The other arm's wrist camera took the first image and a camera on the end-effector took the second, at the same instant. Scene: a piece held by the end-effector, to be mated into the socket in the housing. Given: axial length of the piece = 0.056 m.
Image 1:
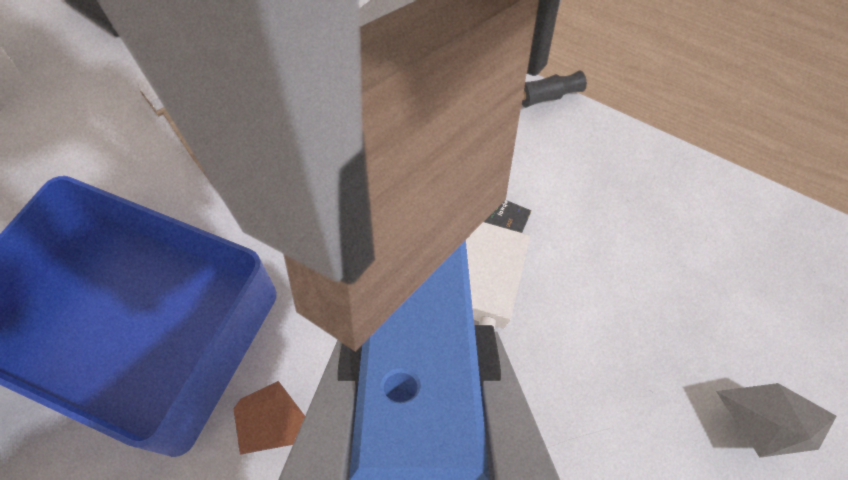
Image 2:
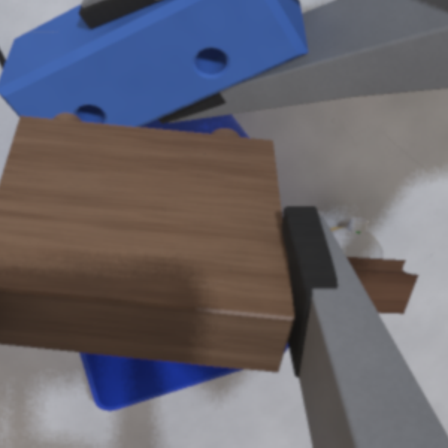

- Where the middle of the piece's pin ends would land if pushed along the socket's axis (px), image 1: [413, 332]
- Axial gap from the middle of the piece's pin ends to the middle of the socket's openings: 20.6 mm
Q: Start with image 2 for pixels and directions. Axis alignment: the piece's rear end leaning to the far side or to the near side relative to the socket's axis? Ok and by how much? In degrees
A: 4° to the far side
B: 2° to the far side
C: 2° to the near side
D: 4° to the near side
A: C
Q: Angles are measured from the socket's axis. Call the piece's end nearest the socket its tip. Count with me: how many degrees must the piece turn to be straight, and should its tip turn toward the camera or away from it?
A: 2 degrees, toward the camera.
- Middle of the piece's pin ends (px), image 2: [145, 131]
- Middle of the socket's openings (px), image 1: [402, 324]
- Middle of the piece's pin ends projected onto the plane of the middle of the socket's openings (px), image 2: [151, 79]
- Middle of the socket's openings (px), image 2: [148, 91]
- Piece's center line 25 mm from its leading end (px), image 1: [413, 187]
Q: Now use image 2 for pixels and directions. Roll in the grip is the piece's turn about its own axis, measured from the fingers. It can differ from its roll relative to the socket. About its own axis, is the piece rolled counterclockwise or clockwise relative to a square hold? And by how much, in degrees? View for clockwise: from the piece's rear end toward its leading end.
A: 4° clockwise
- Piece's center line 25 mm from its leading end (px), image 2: [138, 206]
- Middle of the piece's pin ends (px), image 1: [412, 275]
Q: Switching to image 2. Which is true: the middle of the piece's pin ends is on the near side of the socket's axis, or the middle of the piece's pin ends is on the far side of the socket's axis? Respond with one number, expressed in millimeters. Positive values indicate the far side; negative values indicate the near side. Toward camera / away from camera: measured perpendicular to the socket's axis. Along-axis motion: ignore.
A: -3.9
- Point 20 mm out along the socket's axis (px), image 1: [400, 268]
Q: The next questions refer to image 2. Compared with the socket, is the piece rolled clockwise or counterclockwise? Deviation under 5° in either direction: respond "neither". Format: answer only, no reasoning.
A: Clockwise
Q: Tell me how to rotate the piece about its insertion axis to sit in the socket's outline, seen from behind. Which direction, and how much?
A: Counterclockwise, 36 degrees
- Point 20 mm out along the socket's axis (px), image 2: [142, 142]
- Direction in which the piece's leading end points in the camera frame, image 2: [0.07, -0.57, 0.82]
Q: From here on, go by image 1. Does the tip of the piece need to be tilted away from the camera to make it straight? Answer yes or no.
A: no
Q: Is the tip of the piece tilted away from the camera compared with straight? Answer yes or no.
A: yes
